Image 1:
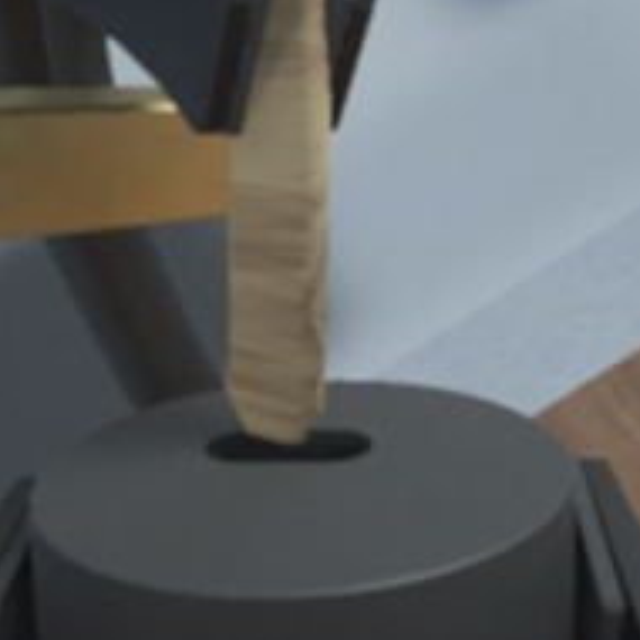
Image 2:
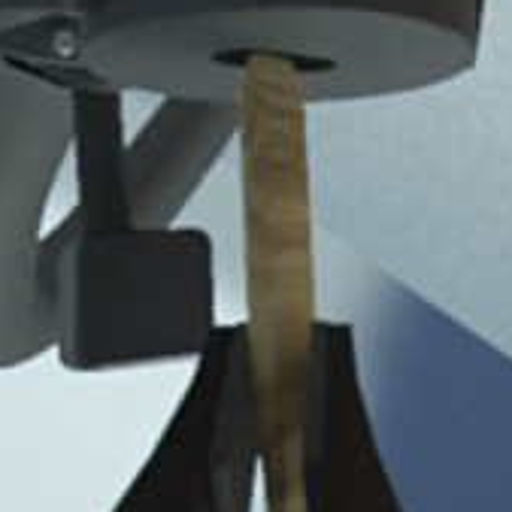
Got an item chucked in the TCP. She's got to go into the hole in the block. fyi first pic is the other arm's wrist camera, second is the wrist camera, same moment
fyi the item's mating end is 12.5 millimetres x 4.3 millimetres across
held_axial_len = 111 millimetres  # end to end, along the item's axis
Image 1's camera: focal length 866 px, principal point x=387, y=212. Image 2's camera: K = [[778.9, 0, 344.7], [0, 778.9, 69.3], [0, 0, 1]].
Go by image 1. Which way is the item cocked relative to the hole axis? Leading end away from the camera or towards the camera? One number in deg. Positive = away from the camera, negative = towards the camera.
+1
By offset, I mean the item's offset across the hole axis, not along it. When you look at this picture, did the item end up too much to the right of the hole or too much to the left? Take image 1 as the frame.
left
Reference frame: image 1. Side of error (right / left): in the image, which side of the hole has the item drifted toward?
Left
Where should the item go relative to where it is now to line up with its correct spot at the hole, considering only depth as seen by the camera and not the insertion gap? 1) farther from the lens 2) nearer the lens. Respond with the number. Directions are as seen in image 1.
2
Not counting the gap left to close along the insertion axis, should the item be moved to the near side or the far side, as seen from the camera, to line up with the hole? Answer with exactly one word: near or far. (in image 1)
near
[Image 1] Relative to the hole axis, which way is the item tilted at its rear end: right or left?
right
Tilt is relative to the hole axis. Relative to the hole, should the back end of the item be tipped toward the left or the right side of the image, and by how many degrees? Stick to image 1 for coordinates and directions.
Toward the left side, 3 degrees
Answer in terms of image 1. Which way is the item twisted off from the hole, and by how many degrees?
Clockwise, 29°
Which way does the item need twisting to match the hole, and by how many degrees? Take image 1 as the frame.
Counterclockwise, 29°
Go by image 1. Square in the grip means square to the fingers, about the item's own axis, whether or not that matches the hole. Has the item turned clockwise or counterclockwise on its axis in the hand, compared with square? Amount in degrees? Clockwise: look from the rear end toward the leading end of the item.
counterclockwise, 26 degrees
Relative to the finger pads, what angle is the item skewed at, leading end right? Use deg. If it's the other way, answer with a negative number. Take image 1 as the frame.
-2
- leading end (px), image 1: x=274, y=434
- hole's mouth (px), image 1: x=289, y=445
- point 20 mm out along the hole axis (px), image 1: x=283, y=264
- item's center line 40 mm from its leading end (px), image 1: x=280, y=73
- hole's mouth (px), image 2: x=275, y=62
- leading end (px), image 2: x=270, y=58
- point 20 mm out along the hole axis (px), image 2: x=276, y=209
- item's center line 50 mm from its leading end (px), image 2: x=289, y=461
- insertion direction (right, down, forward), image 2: [-0.02, -0.97, 0.23]
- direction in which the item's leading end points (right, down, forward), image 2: [-0.06, -0.98, 0.20]
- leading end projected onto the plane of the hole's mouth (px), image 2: x=270, y=56
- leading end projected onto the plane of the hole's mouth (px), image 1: x=274, y=437
